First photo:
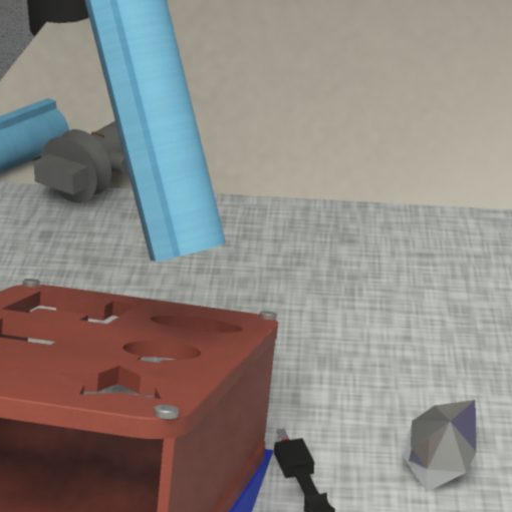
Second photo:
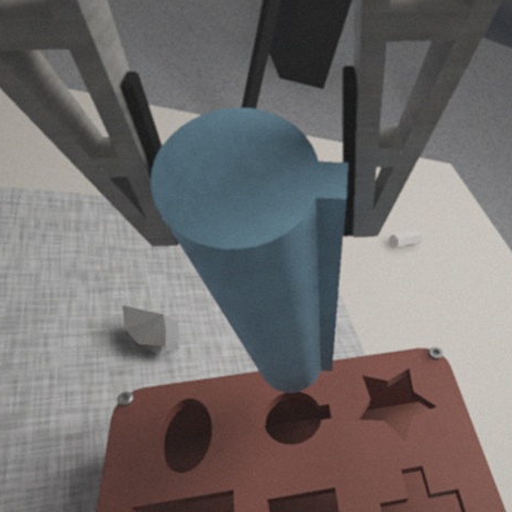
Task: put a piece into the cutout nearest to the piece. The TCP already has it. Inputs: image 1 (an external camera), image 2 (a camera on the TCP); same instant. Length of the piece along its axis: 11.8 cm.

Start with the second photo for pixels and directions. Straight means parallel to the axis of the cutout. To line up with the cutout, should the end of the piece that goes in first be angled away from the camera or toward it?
toward

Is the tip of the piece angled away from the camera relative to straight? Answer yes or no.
yes

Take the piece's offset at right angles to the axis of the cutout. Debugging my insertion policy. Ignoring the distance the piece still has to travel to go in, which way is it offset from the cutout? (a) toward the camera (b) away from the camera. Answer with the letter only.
b

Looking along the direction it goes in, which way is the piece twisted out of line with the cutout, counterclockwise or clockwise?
It's twisted 11.7° clockwise out of line.

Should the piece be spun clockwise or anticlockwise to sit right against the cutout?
anticlockwise

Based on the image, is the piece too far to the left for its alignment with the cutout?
No

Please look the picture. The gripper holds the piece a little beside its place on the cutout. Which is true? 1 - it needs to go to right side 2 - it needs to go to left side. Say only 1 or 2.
2
